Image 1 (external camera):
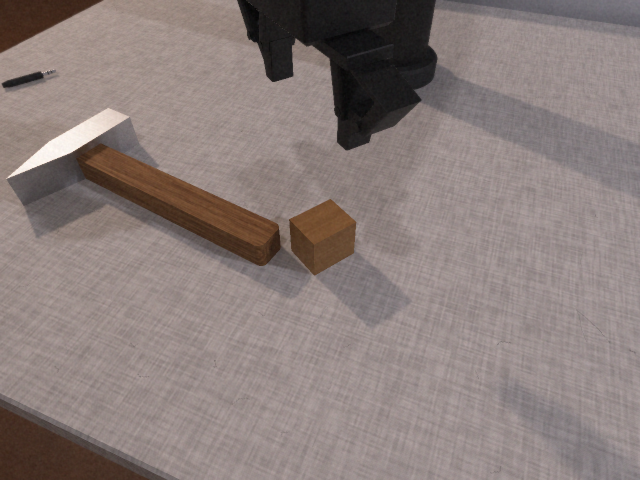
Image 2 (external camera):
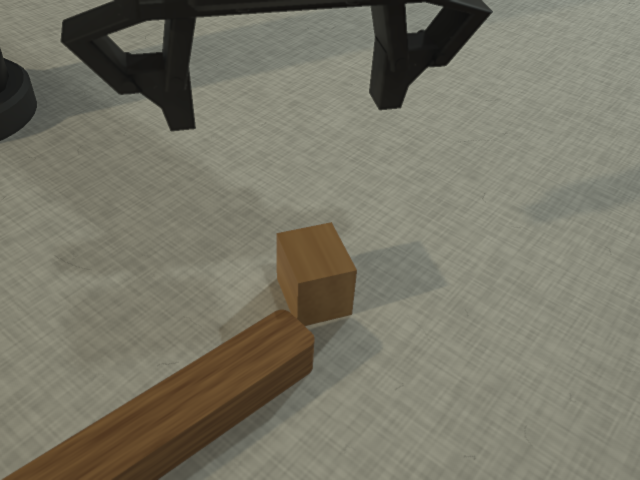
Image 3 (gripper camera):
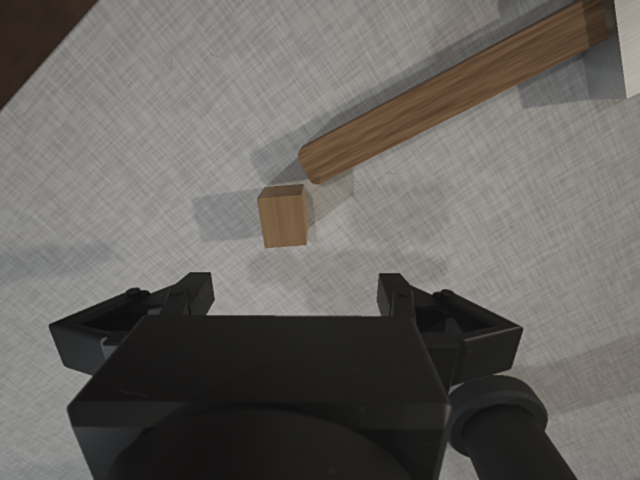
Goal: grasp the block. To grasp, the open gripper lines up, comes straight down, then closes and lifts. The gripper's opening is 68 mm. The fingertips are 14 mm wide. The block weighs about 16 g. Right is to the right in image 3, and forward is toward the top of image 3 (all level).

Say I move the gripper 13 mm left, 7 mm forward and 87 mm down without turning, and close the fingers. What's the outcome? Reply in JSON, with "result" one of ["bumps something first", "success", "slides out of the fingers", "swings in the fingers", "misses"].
{"result": "success"}

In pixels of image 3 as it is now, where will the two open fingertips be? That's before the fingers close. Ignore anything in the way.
(232, 208) and (336, 209)

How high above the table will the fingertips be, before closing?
17 mm
